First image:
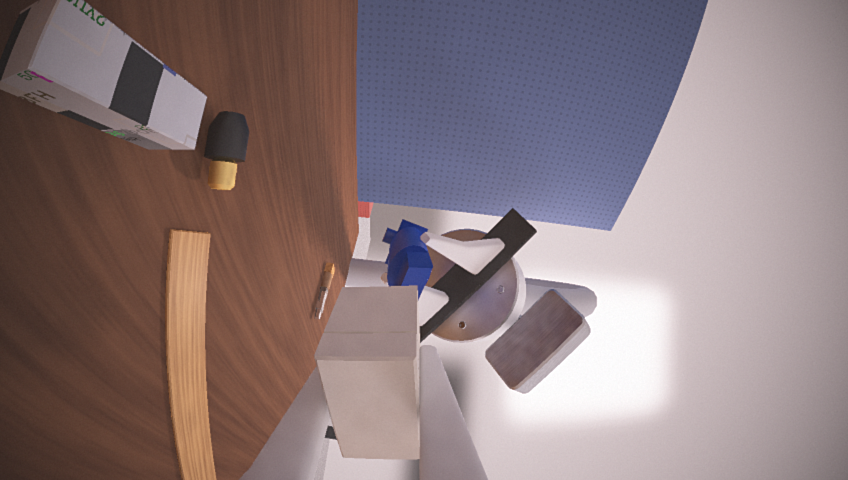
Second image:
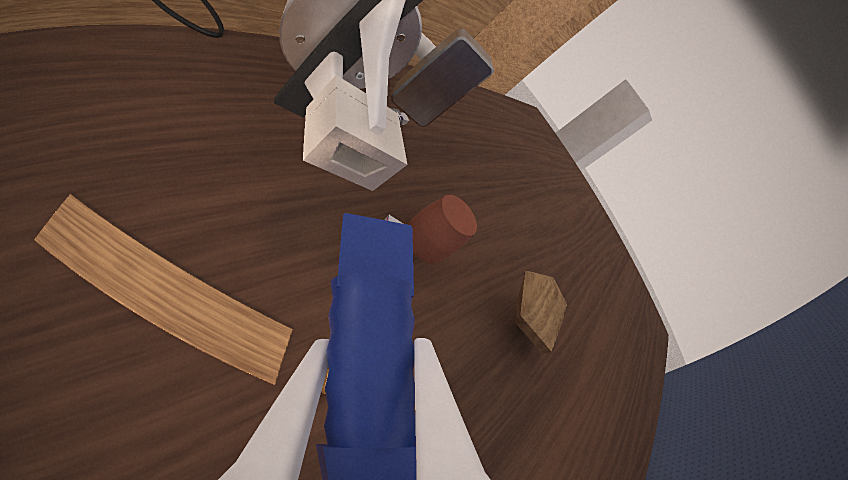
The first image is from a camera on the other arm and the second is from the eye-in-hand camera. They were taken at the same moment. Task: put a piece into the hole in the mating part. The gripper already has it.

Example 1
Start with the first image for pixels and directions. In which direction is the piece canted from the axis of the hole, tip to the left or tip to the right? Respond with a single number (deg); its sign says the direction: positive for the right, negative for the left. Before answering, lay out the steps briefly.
Tip at (411, 289)
50 mm back along its center line: (406, 252)
If it were straight, that would be at (413, 241)
The difference has a component of 5.6 px to the left
At about 2.06 px/mm, that's 5.6 / 2.06 = 2.7 mm
Its rear end leans asin(2.7 / 50) = 3° that way, so its tip points to the right
Final answer: 3
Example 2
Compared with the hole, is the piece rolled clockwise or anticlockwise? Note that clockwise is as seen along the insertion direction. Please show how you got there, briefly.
Across its tip, its midline runs from (401, 285) to (421, 293)
Matched to the hole, that would run from (400, 290) to (422, 288)
So it's rolled about 25° anticlockwise
Final answer: Anticlockwise
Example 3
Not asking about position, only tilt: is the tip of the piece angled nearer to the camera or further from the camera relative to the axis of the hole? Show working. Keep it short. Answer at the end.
Tip at (411, 289)
50 mm back along its center line: (406, 252)
If it were straight, that would be at (413, 241)
The difference has a component of 11.7 px further from the camera
At about 1.92 px/mm, that's 11.7 / 1.92 = 6.1 mm
Its rear end leans asin(6.1 / 50) = 7° that way, so its tip points nearer to the camera
Final answer: Nearer
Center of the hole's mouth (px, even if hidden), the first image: (384, 338)
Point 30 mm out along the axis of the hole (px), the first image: (392, 289)
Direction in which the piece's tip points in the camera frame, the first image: [0.08, 0.23, -0.97]
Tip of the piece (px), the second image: (374, 225)
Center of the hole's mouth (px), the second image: (356, 162)
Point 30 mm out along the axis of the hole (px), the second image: (362, 234)
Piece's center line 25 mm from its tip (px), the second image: (372, 305)
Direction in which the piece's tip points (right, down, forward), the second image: [-0.04, -0.87, 0.50]
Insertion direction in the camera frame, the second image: [-0.16, -0.87, 0.46]
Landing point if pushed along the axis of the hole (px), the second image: (366, 150)
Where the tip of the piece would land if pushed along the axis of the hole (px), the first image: (409, 340)
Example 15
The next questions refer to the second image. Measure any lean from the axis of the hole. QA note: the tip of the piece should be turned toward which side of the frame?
Left
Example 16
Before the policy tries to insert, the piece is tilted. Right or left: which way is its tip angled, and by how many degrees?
Right, 8 degrees
